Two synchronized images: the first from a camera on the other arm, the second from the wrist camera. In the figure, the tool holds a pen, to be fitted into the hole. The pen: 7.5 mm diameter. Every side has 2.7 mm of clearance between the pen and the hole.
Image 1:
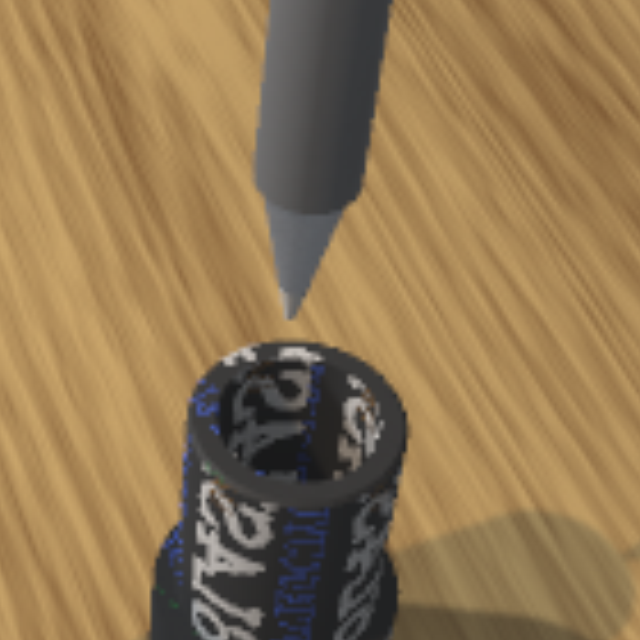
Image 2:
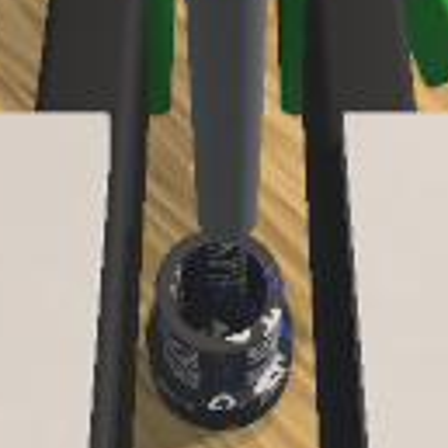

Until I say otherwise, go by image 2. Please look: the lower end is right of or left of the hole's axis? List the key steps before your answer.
Lower end at (227, 246), hole at (219, 289)
Gap along the axis ≈ 12.7 mm
Pushed straight in, it lands at (227, 275)
Its miss has a component of 8.0 px right
Scale that way ≈ 7.43 px/mm
Offset = 8.0 / 7.43 = 1.1 mm
Answer: Right
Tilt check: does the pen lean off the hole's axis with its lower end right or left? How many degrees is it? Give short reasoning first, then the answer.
Lower end at (227, 246)
50 mm back along its center line: (227, 103)
If it were straight, that would be at (228, 98)
The difference has a component of 1.1 px left
At about 9.65 px/mm, that's 1.1 / 9.65 = 0.1 mm
Its tail end leans asin(0.1 / 50) = 0° that way
Answer: 0°
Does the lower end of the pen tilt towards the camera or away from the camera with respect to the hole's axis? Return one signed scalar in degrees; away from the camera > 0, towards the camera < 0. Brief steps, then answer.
Lower end at (227, 246)
50 mm back along its center line: (227, 103)
If it were straight, that would be at (228, 98)
The difference has a component of 5.3 px towards the camera
At about 9.01 px/mm, that's 5.3 / 9.01 = 0.6 mm
Its tail end leans asin(0.6 / 50) = 1° that way, so its lower end points away from the camera
Answer: 1
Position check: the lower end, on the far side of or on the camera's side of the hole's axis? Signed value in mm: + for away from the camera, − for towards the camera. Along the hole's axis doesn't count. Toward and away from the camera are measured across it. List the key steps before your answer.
Image 2: lower end at (227, 246), hole at (219, 289)
Image 1: lower end at (289, 317), hole at (298, 418)
Let g be the gap along the axis, d the offset away from image 2's camera, and s the offset to the right in image 2
s ≈ 1.1 mm
In image 2 it looks 5.4 mm out along the axis: 0.28 g + 0.96 d - 0.01 s = 5.4
In image 1 it looks 7.2 mm out along the axis: 0.66 g - 0.72 d + 0.23 s = 7.2
Solving: g = 12.6 mm, d = 1.9 mm
Answer: 1.9
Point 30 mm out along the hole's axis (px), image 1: (338, 123)
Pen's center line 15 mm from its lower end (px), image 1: (310, 160)
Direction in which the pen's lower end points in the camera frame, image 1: [-0.08, 0.65, 0.76]
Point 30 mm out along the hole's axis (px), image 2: (218, 217)
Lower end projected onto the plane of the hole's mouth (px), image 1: (275, 430)
